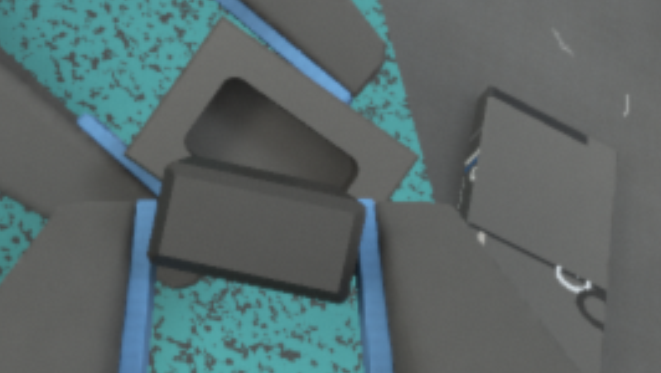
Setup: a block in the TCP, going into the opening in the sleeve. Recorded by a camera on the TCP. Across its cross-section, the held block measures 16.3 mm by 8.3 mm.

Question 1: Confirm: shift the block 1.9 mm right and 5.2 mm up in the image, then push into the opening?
No. Turn the block 23° clockwise, as seen from its back end. Then make that move, and guide it straight in.
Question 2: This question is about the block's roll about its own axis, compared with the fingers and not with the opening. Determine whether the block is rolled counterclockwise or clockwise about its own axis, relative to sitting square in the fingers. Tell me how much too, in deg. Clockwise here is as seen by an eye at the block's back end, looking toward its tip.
12° clockwise
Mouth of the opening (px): [271, 155]
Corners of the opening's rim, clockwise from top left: [231, 70], [365, 165], [312, 240], [178, 145]
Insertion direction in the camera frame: [-0.01, -0.02, 1.00]
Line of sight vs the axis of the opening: 3°
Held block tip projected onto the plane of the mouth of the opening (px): [254, 203]
